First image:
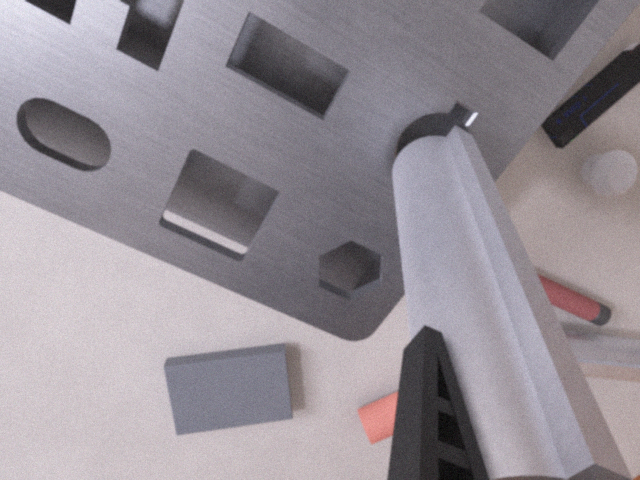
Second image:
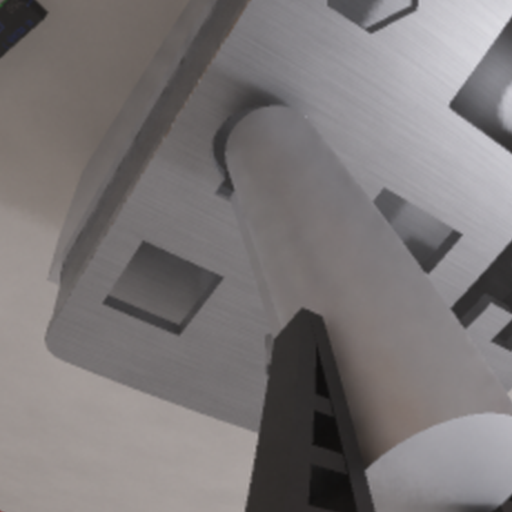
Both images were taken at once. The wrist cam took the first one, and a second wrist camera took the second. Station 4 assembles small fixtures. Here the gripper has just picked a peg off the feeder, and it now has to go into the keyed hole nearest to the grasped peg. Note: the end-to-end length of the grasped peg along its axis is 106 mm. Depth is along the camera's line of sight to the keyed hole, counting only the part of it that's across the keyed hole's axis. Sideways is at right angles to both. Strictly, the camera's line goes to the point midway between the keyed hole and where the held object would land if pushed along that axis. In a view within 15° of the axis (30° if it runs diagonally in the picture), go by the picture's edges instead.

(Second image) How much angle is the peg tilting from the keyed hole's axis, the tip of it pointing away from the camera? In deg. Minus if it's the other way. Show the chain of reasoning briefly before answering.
If it were straight, the peg would be seen about 28° from end-on
It's seen about 24° from end-on
Its back end leans 28 - 24 = 4° nearer to the camera, so its tip points further from the camera
=> 4

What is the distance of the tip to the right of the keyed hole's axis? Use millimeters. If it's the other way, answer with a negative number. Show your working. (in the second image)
Tip at [273, 152], keyed hole at [259, 151]
Gap along the axis ≈ 7.8 mm
Pushed straight in, it lands at [269, 139]
Its miss has a component of 12.3 px to the right
Scale that way ≈ 3.75 px/mm
Offset = 12.3 / 3.75 = 3.3 mm
=> 3.3

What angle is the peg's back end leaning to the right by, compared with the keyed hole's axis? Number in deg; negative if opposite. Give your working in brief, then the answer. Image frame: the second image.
Tip at [273, 152]
50 mm back along its center line: [326, 251]
If it were straight, that would be at [307, 271]
The difference has a component of 22.6 px to the right
At about 5.36 px/mm, that's 22.6 / 5.36 = 4.2 mm
Its back end leans asin(4.2 / 50) = 5° that way, so its tip points to the left
=> 5

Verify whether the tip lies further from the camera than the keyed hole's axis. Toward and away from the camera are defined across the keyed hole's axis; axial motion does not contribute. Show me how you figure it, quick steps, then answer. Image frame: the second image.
The second image: tip at [273, 152], keyed hole at [259, 151]
The first image: tip at [431, 172], keyed hole at [434, 152]
Let g be the gap along the axis, d the offset away from the second image's camera, and s the offset to the right in the second image
s ≈ 3.3 mm
In the second image it looks 1.0 mm out along the axis: 0.46 g + 0.89 d - 0.02 s = 1.0
In the first image it looks 4.8 mm out along the axis: 0.4 g - 0.89 d - 0.24 s = 4.8
Solving: g = 7.7 mm, d = -2.8 mm
=> no
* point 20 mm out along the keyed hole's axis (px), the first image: [448, 176]
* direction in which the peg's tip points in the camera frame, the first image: [0.07, -0.58, 0.81]
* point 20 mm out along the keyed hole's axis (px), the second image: [269, 188]
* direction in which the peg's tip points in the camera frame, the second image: [-0.05, -0.43, 0.90]
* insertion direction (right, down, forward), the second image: [0.01, -0.51, 0.86]
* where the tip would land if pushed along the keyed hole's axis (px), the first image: [426, 163]

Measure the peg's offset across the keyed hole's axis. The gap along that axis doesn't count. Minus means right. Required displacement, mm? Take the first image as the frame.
-3.9 mm

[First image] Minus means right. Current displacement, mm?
3.9 mm
